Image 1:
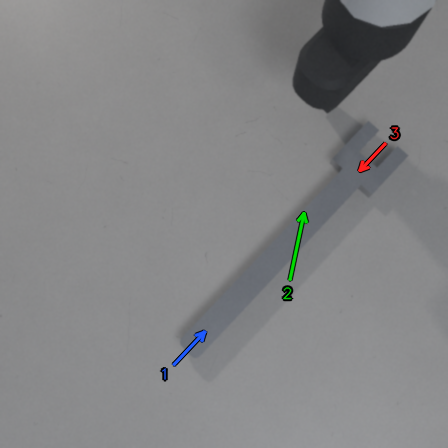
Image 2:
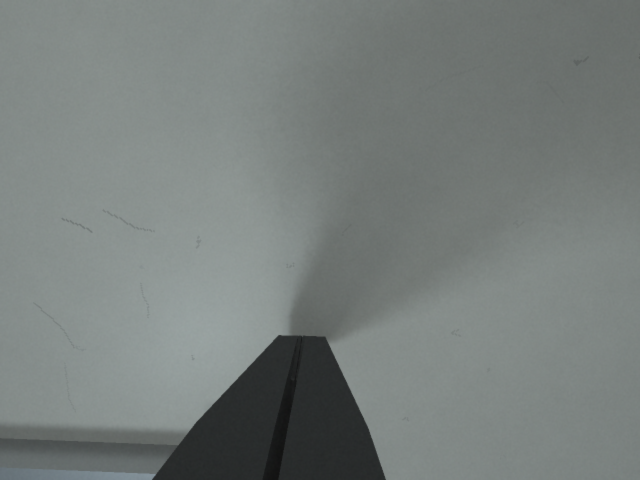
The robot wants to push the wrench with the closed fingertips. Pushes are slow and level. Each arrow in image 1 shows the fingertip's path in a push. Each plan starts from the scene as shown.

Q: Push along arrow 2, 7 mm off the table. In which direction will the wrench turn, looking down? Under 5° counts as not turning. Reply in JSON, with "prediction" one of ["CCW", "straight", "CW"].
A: {"prediction": "straight"}

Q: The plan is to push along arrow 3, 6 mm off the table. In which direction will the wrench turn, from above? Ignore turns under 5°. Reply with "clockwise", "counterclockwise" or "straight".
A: straight

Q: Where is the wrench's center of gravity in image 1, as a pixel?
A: (299, 232)
